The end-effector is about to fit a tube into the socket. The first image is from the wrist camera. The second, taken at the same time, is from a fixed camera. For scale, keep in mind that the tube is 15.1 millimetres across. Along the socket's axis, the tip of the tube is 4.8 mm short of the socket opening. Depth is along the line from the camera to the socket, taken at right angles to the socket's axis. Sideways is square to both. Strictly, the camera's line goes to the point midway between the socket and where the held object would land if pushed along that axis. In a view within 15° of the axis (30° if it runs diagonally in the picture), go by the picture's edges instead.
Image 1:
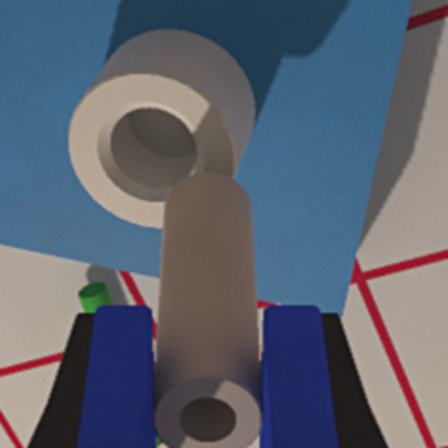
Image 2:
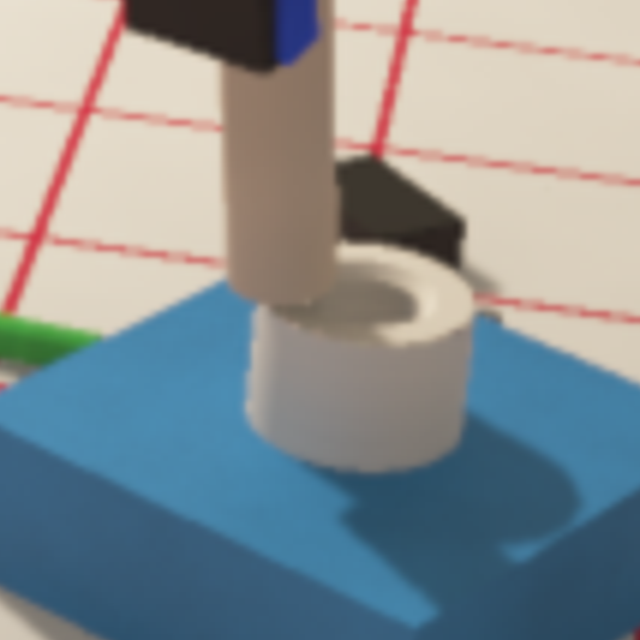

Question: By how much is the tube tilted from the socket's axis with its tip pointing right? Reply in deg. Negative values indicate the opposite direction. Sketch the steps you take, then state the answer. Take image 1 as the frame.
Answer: Tip at (207, 211)
50 mm back along its center line: (207, 388)
If it were straight, that would be at (135, 383)
The difference has a component of 66.6 px right
At about 7.16 px/mm, that's 66.6 / 7.16 = 9.3 mm
Its rear end leans asin(9.3 / 50) = 11° that way, so its tip points left
=> -11

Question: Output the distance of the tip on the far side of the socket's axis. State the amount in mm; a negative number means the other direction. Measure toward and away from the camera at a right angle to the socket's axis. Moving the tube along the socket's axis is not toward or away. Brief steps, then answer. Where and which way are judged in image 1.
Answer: Image 1: tip at (207, 211), socket at (150, 153)
Image 2: tip at (281, 272), socket at (367, 292)
Let g be the gap along the axis, d the offset away from image 1's camera, and s the offset to the right in image 1
s ≈ 13.1 mm
In image 1 it looks 4.0 mm out along the axis: 0.5 g + 0.86 d - 0.05 s = 4.0
In image 2 it looks 1.3 mm out along the axis: 0.89 g + 0.35 d - 0.29 s = 1.3
Solving: g = 4.7 mm, d = 2.7 mm
=> 2.7
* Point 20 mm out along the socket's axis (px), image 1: (121, 208)
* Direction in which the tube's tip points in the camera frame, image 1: [0.00, -0.57, 0.82]
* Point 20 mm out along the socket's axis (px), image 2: (381, 160)
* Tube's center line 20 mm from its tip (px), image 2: (278, 151)
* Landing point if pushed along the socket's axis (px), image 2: (278, 303)
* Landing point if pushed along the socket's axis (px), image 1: (213, 198)

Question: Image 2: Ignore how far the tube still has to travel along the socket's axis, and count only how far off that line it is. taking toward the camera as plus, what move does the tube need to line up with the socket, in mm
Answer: -6.3 mm

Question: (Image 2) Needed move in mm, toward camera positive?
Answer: -6.3 mm

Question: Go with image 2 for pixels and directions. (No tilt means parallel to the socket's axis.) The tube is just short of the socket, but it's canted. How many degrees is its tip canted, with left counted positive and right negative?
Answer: -6°

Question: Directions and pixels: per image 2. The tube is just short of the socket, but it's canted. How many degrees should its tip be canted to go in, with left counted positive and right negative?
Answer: +6°
